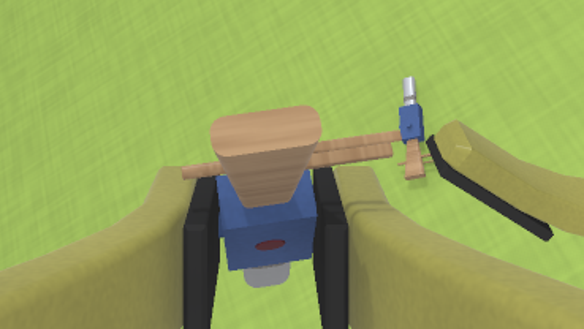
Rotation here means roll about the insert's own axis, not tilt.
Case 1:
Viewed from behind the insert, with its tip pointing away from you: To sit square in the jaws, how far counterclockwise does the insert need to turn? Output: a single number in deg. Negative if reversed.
-8
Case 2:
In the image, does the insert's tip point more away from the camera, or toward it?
away
